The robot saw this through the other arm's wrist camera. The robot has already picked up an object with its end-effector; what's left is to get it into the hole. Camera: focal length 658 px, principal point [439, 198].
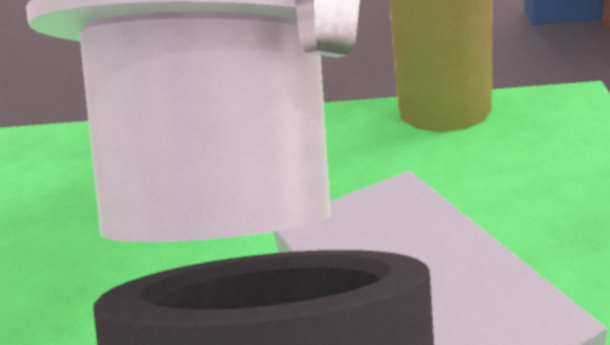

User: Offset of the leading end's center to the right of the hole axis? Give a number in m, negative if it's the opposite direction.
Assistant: -0.0061
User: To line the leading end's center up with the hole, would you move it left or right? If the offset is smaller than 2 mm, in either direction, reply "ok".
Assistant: right
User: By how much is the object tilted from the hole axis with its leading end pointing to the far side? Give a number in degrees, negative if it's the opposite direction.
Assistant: 1
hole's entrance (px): [271, 277]
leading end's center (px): [221, 221]
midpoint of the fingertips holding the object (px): [213, 72]
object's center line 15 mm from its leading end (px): [212, 112]
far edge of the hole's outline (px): [266, 260]
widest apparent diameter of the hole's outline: 225 px
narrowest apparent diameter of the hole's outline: 42 px
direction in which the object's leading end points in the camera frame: [0.04, 0.99, 0.11]
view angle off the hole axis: 79 degrees
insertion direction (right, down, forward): [0.06, 0.99, 0.09]
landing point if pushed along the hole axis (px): [226, 283]
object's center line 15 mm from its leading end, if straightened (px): [211, 113]
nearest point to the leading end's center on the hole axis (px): [266, 217]
